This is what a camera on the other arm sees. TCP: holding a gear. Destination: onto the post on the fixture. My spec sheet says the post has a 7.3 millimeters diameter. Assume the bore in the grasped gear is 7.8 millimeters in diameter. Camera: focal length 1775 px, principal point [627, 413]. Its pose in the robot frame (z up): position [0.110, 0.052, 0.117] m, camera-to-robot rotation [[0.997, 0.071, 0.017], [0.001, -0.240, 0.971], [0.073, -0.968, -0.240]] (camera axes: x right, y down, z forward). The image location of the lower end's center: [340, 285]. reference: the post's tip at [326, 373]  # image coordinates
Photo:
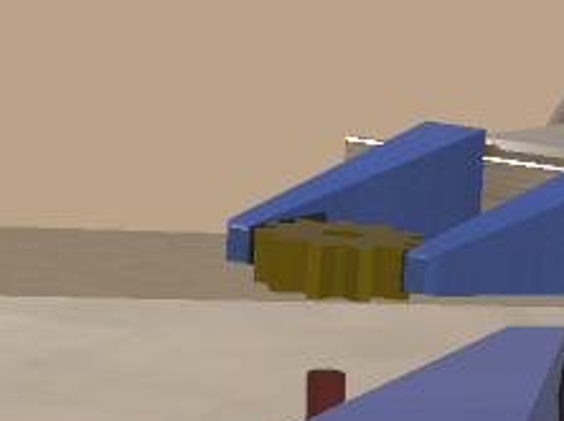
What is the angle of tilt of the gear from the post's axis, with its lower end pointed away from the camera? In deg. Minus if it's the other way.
0.7
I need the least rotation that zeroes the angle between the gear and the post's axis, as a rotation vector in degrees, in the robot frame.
[-1, -1, 0]
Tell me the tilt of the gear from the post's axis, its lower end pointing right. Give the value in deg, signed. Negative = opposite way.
-1.3
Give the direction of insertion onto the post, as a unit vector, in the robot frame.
[0.00, 0.00, -1.00]
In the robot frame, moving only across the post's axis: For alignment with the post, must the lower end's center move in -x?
Yes
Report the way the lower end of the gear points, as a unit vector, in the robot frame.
[-0.02, 0.01, -1.00]
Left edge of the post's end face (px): [306, 372]
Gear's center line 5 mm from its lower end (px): [341, 258]
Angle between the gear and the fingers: 90.0 degrees
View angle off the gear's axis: 79.0 degrees
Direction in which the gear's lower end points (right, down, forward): [-0.10, 0.96, 0.25]
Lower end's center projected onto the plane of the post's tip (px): [337, 374]
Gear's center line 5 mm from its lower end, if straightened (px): [341, 258]
